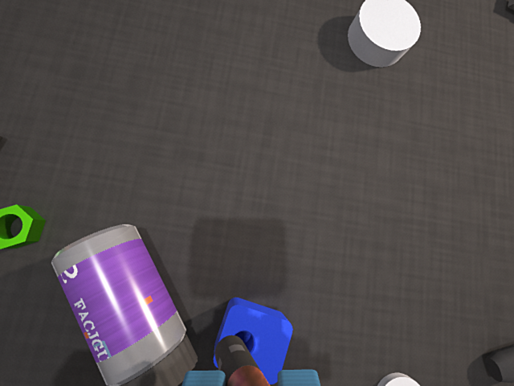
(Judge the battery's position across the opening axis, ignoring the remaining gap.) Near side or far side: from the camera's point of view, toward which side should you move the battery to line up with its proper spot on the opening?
Far side
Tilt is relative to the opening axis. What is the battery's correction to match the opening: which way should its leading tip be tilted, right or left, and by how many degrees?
Right, 8.3 degrees
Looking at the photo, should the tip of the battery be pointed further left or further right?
It should be pointed further right.
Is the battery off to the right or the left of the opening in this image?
The left
